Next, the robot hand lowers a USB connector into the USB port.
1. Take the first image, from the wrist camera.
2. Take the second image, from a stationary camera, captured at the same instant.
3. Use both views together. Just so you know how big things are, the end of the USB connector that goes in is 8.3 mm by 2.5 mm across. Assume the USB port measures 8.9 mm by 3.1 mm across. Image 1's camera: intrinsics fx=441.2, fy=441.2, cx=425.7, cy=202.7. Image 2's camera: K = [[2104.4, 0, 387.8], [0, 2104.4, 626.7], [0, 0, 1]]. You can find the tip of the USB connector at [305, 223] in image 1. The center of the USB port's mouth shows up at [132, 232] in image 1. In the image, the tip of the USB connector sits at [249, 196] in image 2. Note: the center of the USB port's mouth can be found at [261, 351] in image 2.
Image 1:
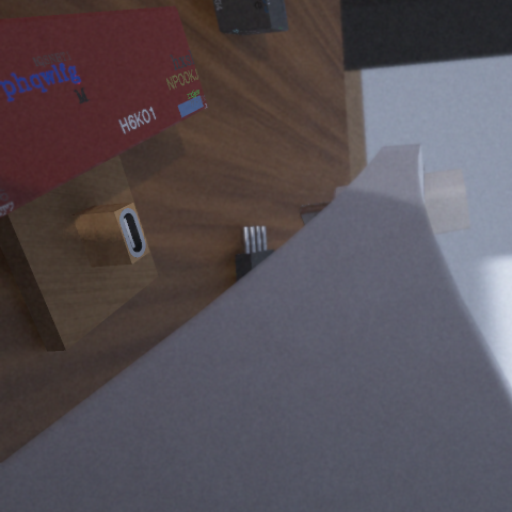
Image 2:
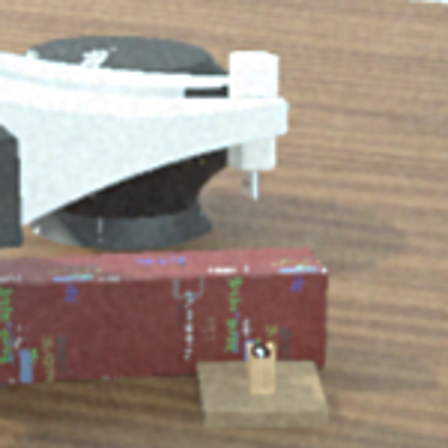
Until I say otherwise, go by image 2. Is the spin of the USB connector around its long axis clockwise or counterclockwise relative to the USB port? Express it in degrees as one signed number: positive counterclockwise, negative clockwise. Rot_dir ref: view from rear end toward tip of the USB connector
18
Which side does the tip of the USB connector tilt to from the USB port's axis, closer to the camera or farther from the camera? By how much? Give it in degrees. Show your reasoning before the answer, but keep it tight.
If it were straight, the USB connector would be seen about 75° from end-on
It's seen about 79° from end-on
Its rear end leans 79 - 75 = 4° farther from the camera, so its tip points closer to the camera
=> 4° closer
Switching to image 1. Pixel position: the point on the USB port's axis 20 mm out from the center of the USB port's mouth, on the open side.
[223, 225]
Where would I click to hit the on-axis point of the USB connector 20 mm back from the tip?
[403, 208]
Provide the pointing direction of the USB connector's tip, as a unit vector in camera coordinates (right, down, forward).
[-0.99, 0.15, 0.05]
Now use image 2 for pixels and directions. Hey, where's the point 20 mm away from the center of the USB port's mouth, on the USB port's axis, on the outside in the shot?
[262, 272]
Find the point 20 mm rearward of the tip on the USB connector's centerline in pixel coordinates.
[252, 111]
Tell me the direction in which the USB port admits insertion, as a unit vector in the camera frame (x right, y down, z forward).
[-0.04, 0.89, 0.45]
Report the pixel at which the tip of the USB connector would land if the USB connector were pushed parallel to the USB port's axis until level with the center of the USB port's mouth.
[248, 350]
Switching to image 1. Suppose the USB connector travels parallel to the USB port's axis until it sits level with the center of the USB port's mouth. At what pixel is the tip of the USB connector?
[122, 237]
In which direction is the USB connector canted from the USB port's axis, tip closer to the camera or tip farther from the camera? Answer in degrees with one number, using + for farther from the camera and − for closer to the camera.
0
